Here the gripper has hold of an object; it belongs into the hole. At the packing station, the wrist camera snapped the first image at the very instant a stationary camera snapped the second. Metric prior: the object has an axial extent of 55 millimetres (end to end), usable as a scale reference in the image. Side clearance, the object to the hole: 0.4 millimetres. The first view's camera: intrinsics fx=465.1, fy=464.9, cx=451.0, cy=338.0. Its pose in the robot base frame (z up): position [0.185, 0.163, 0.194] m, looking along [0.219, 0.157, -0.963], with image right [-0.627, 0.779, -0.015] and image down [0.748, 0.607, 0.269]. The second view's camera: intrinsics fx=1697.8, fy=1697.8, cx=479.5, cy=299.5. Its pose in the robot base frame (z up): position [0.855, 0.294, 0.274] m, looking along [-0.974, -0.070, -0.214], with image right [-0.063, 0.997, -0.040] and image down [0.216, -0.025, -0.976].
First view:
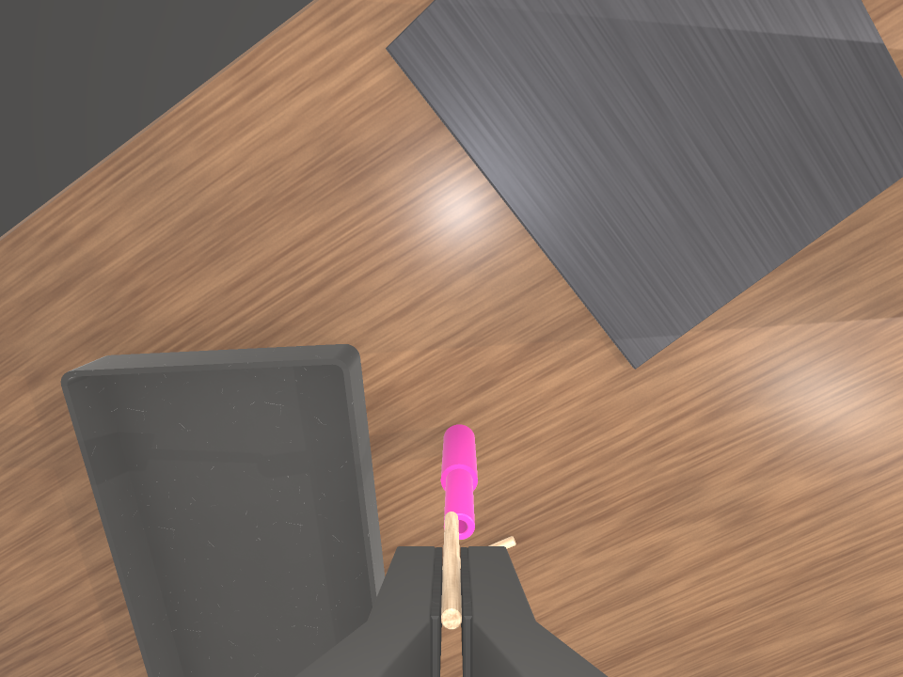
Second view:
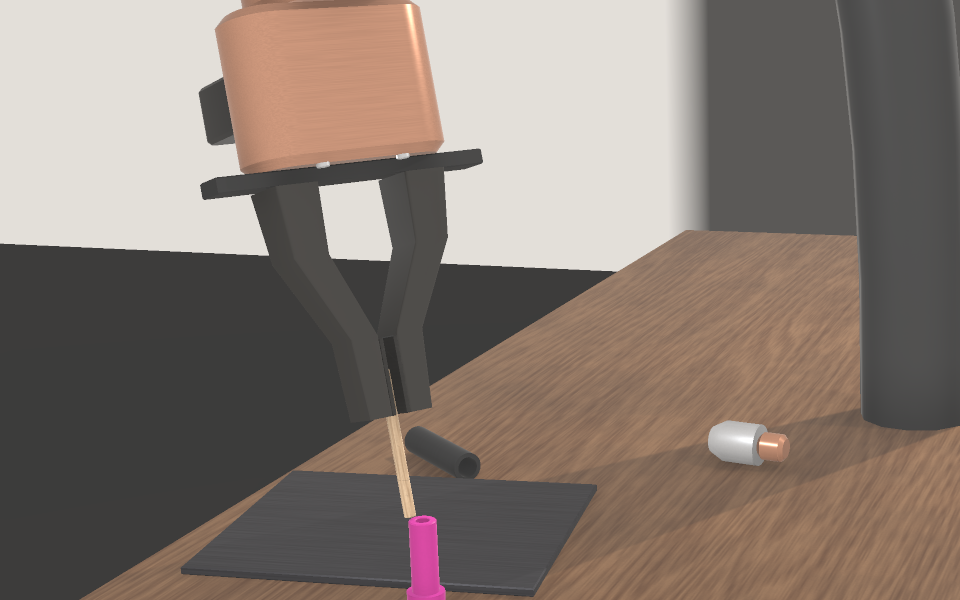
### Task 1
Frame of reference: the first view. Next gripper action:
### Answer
Tilt the object's tail end 16° away from the viewer, pivoting on its tip. Move the object 2.6 mm to the right and 4.1 mm away from the viewer. Then slide it straight in.

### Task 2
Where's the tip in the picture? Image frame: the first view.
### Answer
(451, 517)

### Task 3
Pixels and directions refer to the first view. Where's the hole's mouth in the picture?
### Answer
(459, 527)

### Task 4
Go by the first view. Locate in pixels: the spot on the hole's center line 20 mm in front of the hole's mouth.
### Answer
(459, 572)

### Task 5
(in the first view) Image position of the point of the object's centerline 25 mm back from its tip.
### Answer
(451, 553)

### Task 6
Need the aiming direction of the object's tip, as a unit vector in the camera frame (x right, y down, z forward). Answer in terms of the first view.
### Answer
[0.00, 0.00, 1.00]

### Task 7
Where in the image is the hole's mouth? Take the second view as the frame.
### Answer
(422, 520)

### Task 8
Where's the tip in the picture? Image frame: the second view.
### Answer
(410, 517)

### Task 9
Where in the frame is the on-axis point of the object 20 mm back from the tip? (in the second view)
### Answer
(400, 463)

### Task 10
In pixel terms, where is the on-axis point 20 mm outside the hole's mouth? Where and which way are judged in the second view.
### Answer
(419, 468)

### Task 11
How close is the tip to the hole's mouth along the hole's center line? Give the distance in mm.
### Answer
0.7 mm

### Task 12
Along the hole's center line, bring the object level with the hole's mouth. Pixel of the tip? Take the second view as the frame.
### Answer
(410, 518)

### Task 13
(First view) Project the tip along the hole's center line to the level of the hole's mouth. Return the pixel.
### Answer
(451, 516)

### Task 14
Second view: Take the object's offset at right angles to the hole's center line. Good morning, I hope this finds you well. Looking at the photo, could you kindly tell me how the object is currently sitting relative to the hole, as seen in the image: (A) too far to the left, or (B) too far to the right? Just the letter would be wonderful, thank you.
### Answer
A
